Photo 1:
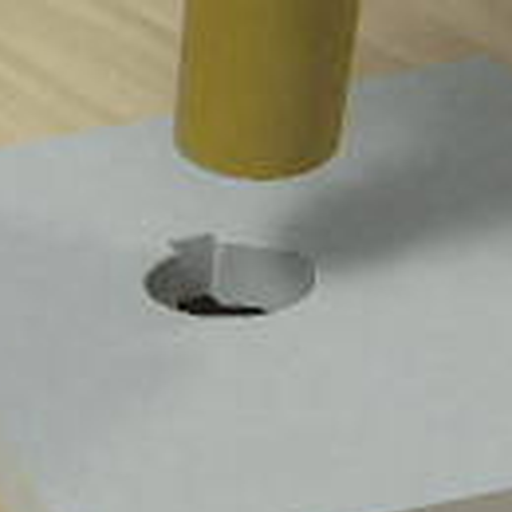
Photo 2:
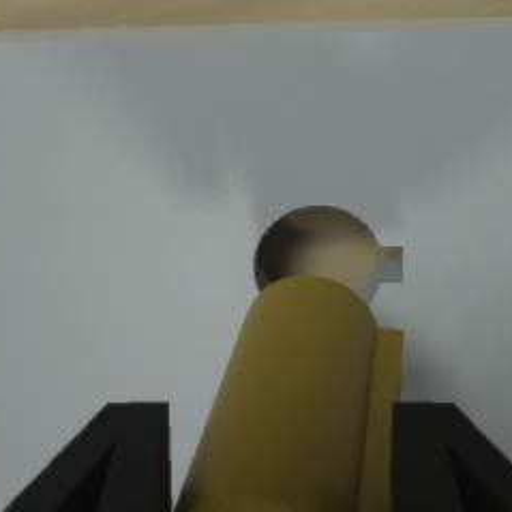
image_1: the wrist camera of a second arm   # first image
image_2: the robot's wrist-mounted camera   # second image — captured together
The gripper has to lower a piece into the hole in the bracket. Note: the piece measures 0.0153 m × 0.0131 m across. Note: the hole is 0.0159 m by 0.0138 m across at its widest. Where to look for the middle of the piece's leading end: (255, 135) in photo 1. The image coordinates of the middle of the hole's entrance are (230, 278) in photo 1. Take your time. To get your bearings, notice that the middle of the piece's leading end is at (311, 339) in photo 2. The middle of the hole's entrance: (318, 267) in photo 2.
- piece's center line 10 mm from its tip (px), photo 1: (270, 16)
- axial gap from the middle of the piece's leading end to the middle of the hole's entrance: 12.5 mm
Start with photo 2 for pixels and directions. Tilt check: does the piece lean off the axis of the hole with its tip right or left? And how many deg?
right, 9°
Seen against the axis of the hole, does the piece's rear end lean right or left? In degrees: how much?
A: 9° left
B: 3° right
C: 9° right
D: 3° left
A
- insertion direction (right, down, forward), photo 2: [0.00, -0.18, 0.98]
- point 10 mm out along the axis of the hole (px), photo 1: (234, 162)
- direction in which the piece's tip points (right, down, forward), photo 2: [0.15, -0.19, 0.97]
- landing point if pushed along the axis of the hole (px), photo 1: (249, 281)
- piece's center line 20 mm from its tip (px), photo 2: (278, 479)
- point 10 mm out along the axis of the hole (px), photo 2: (322, 314)
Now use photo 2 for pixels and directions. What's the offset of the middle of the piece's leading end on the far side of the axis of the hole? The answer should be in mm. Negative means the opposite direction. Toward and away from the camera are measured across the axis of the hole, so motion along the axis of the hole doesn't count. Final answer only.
1.1
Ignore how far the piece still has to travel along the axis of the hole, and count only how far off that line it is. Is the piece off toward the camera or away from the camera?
away from the camera
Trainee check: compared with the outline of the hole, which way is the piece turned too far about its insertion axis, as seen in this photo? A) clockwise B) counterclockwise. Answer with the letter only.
A
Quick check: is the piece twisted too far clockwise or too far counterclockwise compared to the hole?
clockwise
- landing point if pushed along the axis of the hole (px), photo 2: (307, 278)
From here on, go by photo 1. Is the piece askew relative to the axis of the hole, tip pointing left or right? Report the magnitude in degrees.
left, 4°
